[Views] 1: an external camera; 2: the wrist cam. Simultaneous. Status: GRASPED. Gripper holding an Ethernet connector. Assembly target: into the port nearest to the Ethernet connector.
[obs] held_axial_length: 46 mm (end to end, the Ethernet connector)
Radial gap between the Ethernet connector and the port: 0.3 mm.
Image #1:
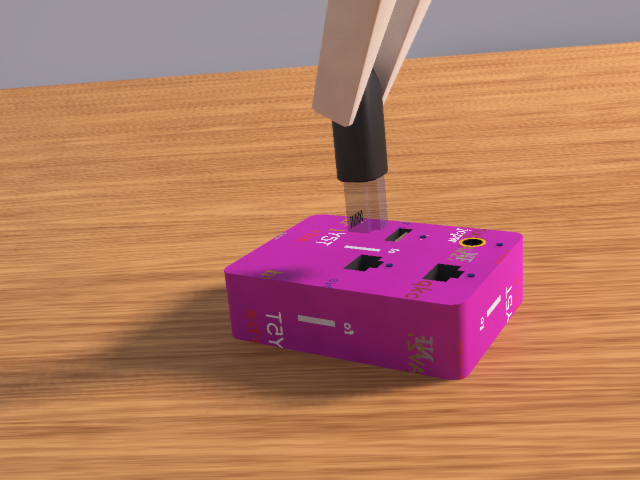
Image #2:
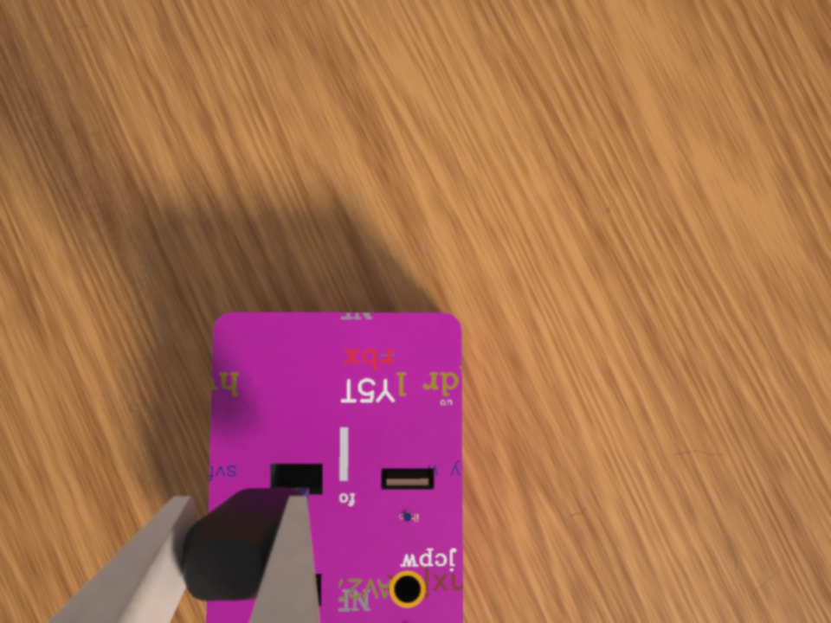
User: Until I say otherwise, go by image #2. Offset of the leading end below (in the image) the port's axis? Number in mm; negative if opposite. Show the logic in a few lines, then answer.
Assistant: Leading end at (281, 503), port at (296, 479)
Gap along the axis ≈ 11.8 mm
Pushed straight in, it lands at (291, 491)
Its miss has a component of 12.1 px toward the bottom of the picture
Scale that way ≈ 4.41 px/mm
Offset = 12.1 / 4.41 = 2.7 mm
So: 2.7

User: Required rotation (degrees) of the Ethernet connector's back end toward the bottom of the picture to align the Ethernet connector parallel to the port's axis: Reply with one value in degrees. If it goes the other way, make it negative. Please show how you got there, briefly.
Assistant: Leading end at (281, 503)
30 mm back along its center line: (249, 540)
If it were straight, that would be at (243, 547)
The difference has a component of 7.1 px toward the top of the picture
At about 6.25 px/mm, that's 7.1 / 6.25 = 1.1 mm
Its back end leans asin(1.1 / 30) = 2° that way, so its leading end points toward the bottom of the picture
So: 2

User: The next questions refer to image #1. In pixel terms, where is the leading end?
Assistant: (367, 227)

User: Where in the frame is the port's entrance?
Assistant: (363, 262)

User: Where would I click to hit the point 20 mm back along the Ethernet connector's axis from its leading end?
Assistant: (361, 159)

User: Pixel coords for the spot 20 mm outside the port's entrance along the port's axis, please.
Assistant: (358, 198)

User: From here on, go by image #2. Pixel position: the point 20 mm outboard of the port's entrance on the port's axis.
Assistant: (278, 499)

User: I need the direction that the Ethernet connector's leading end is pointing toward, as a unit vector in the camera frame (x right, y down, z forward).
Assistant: [-0.04, 0.11, 0.99]

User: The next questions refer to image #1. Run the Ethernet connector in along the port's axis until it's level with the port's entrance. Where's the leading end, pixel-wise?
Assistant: (369, 264)
